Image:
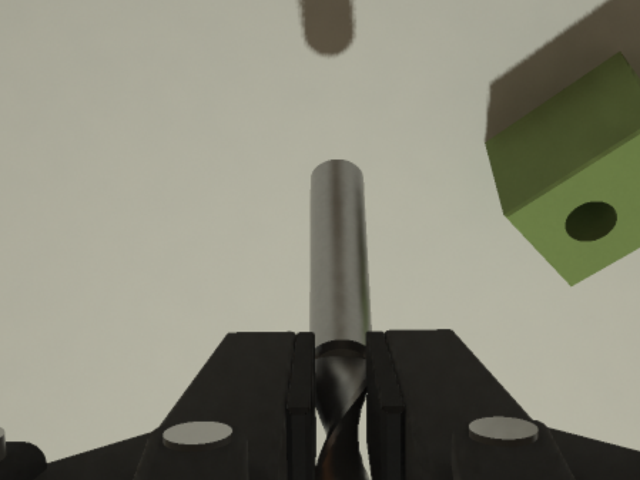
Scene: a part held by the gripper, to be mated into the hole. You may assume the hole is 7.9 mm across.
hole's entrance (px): (591,221)
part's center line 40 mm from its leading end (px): (342,403)
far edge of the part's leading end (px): (342,191)
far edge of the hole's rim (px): (593,240)
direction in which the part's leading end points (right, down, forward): [-0.02, -0.73, 0.68]
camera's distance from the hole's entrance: 14.2 cm

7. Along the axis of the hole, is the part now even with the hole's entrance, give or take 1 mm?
yes
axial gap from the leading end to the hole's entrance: 0.4 mm
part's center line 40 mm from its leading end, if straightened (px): (344,384)

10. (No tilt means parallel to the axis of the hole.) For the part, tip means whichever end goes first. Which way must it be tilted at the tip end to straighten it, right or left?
left

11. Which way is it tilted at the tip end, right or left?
right

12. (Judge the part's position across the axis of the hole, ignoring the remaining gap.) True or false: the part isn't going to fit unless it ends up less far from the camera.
False

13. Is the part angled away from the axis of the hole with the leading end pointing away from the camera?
no

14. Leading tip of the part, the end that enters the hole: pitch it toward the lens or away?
Away

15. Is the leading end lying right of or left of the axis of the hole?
left

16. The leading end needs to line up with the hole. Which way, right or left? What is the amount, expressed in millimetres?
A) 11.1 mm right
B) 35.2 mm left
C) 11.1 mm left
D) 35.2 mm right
D
